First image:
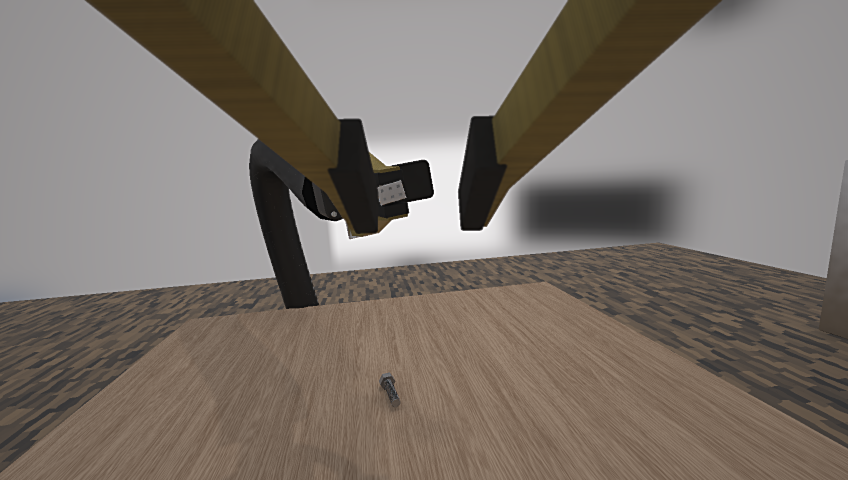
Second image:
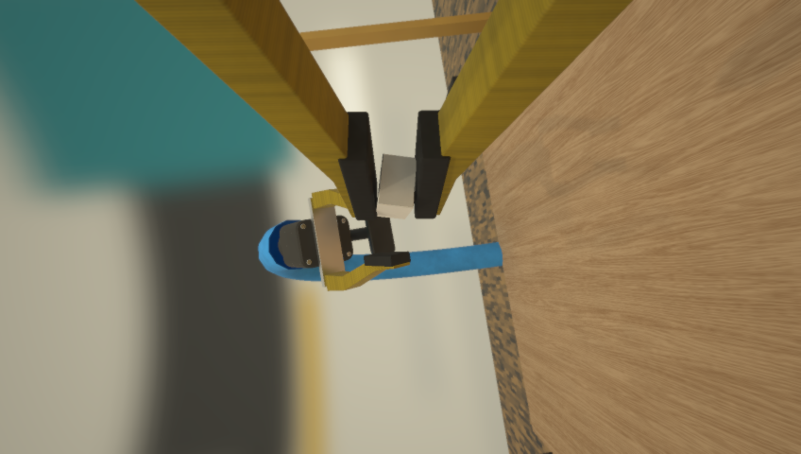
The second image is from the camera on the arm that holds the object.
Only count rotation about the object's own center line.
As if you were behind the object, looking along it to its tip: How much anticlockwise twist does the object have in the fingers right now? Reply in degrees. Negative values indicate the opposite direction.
-7
